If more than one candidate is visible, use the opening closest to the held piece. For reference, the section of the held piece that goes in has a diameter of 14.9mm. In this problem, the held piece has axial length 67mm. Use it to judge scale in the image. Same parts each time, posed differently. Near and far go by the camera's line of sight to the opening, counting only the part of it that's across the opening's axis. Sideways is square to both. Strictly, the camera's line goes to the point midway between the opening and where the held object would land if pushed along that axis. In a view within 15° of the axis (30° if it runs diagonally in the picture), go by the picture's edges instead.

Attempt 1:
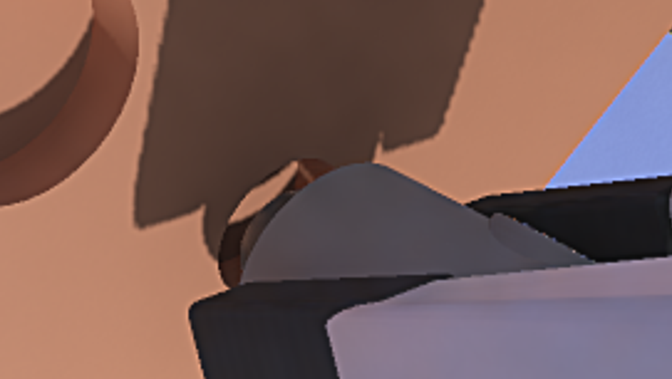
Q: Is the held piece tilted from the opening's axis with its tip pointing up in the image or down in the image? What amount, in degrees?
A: 2° down
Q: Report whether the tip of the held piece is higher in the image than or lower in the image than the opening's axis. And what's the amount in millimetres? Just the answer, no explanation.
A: 0.6 mm lower
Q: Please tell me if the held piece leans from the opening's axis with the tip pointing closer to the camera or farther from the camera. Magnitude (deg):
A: 4° farther
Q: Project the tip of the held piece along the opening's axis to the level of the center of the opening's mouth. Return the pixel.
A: (278, 234)
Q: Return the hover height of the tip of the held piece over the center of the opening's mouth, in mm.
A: 0.6

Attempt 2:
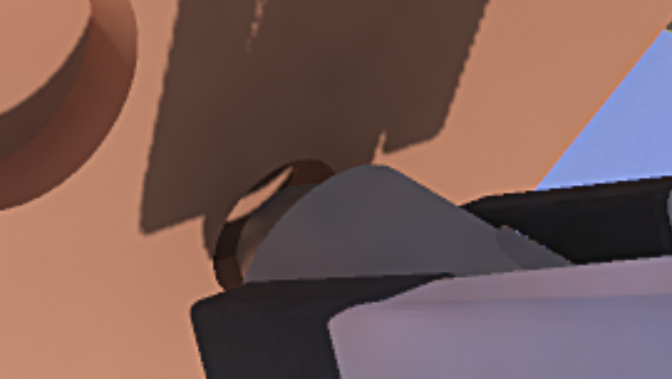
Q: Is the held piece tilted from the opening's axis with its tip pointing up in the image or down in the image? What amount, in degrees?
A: 0°
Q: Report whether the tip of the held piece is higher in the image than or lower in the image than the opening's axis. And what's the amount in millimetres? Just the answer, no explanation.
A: 0.0 mm
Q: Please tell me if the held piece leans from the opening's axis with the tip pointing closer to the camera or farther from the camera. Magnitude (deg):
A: 0°
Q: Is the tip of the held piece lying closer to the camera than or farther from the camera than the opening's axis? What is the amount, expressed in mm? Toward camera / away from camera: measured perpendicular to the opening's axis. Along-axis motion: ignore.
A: 0.0 mm
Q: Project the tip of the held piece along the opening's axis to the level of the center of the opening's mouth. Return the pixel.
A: (276, 229)
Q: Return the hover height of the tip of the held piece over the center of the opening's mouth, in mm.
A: 0.2

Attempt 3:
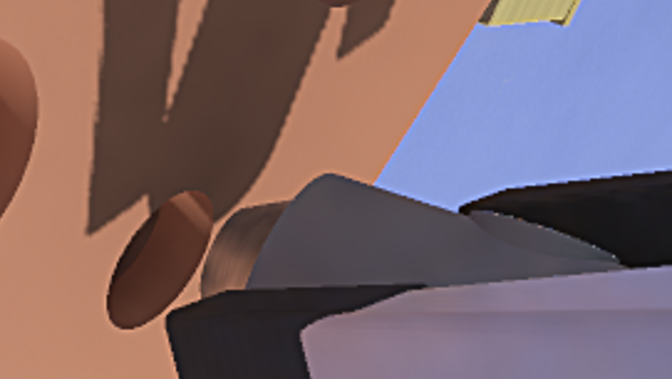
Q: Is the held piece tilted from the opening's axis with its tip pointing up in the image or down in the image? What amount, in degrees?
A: 9° down
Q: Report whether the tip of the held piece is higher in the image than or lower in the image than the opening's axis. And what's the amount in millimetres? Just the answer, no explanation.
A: 3.9 mm higher
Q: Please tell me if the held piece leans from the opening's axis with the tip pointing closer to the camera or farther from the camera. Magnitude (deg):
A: 3° closer
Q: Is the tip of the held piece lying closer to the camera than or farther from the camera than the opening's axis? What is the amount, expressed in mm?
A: 1.8 mm farther
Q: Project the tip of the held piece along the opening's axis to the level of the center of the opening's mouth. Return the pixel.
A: (188, 234)
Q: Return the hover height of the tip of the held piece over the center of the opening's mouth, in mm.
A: 5.0

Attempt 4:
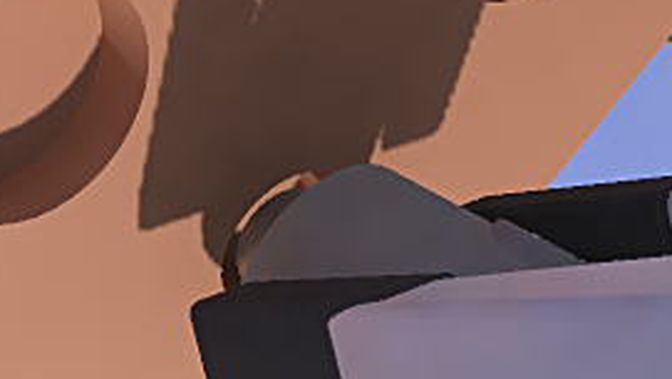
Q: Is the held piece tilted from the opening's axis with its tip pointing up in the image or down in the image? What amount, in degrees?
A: 2° down
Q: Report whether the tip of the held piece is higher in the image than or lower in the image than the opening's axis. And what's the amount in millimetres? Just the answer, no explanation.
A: 0.1 mm higher
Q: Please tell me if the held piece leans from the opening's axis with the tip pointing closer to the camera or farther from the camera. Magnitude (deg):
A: 1° farther
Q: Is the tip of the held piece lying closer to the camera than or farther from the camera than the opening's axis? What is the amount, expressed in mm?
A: 2.4 mm closer
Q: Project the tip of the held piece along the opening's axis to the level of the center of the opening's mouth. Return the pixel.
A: (273, 232)
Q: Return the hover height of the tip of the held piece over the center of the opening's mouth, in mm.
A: 0.4

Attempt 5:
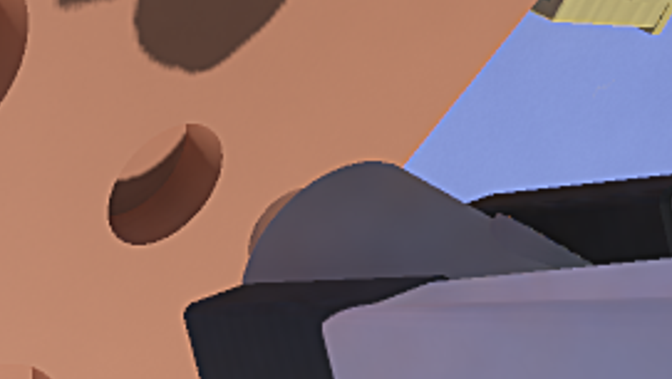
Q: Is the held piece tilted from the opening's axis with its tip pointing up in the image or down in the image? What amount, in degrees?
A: 1° down
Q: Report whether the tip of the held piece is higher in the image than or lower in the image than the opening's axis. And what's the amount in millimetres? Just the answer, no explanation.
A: 4.1 mm higher
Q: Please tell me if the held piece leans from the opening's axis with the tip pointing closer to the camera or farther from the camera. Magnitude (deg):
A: 9° farther
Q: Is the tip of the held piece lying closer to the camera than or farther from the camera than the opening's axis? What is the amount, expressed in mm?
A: 2.2 mm closer
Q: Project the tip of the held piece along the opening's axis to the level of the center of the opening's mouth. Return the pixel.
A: (180, 150)
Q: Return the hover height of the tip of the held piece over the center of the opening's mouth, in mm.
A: 18.4

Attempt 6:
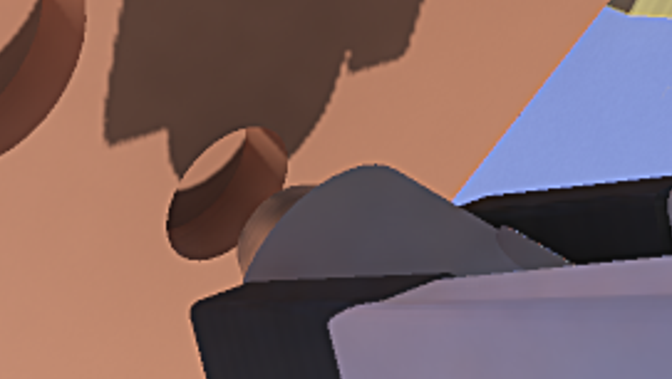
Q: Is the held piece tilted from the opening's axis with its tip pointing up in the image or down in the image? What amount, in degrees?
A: 0°
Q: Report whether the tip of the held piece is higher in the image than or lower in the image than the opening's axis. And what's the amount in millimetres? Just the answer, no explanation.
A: 0.0 mm
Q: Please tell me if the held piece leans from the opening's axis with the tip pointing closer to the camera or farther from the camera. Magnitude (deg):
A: 0°
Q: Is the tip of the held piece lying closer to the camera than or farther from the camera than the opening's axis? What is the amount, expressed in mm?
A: 0.0 mm
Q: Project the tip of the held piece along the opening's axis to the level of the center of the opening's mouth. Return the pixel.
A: (228, 195)
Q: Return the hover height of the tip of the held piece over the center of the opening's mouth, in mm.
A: 7.6

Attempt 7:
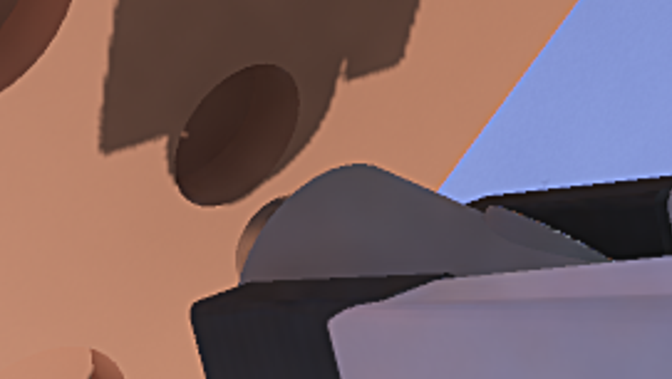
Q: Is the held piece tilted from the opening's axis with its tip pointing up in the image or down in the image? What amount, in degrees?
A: 5° down
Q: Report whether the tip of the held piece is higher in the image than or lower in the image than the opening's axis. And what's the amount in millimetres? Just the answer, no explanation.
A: 6.7 mm lower
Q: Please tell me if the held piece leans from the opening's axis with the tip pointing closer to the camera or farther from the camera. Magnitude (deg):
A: 5° farther
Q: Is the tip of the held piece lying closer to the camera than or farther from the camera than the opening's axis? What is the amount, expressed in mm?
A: 6.3 mm farther
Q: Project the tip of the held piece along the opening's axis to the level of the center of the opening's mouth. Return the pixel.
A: (229, 210)
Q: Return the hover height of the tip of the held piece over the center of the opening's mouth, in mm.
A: 7.1

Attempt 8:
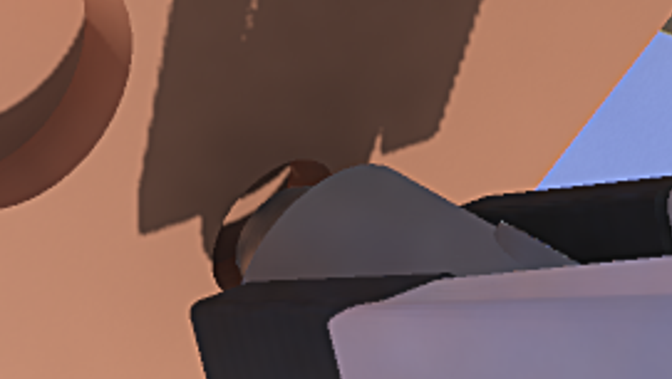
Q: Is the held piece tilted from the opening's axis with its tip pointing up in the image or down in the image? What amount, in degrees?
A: 0°
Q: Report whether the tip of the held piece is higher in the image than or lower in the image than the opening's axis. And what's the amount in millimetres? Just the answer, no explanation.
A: 0.0 mm
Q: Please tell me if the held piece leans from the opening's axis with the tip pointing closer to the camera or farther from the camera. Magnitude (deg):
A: 0°
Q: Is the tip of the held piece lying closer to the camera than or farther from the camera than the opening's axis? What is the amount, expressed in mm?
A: 0.1 mm closer
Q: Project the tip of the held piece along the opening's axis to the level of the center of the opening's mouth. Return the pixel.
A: (274, 230)
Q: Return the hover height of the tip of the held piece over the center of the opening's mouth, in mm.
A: 0.4
